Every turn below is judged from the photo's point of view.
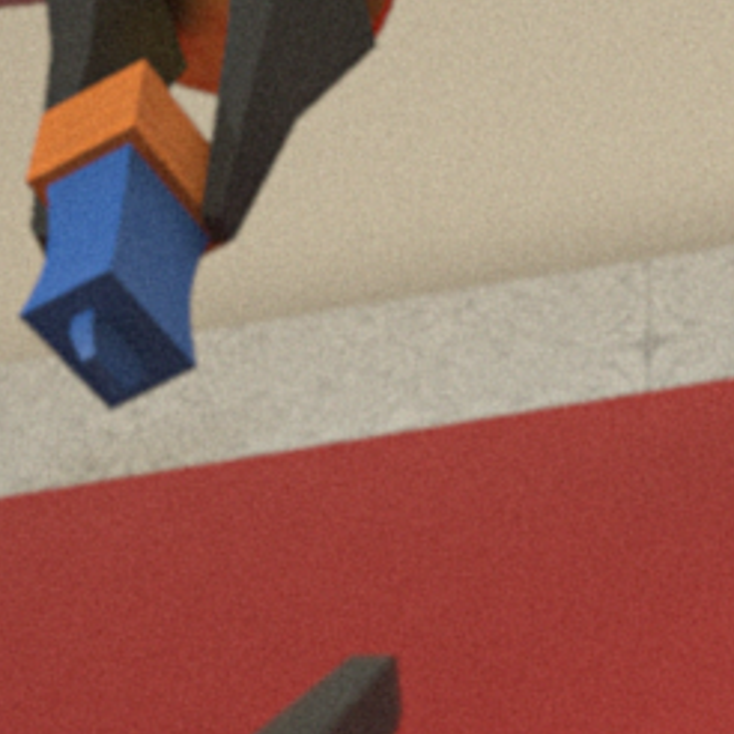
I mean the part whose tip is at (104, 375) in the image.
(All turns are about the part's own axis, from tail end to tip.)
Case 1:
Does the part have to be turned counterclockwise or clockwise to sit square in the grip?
clockwise
